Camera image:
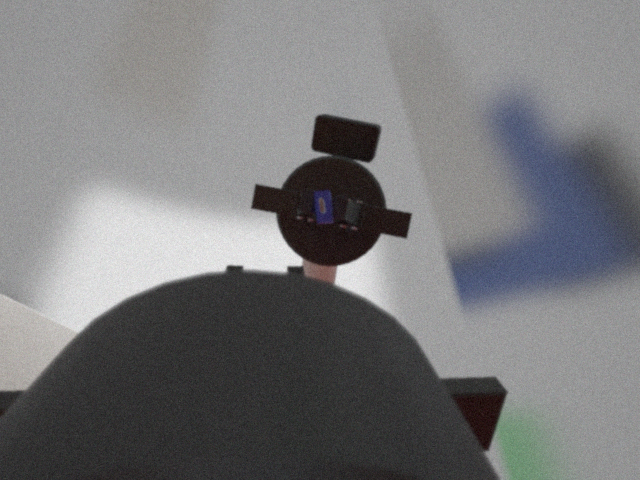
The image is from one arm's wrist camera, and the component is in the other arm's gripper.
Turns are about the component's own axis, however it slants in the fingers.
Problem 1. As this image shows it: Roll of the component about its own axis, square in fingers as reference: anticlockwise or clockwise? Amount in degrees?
Anticlockwise, 17°
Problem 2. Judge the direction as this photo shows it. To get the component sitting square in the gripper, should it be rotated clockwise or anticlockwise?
Clockwise
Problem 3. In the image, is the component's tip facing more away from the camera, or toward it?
Toward
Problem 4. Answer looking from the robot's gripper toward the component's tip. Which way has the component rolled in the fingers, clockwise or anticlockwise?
Clockwise
